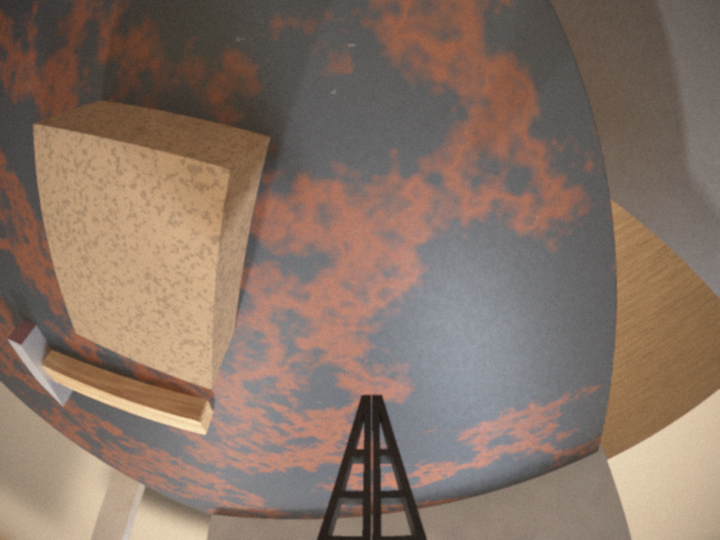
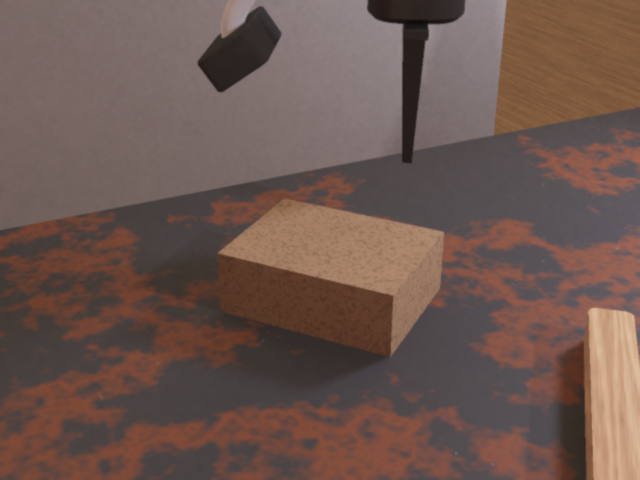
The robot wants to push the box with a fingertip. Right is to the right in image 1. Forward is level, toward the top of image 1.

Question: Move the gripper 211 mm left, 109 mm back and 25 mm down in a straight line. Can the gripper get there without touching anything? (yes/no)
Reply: yes
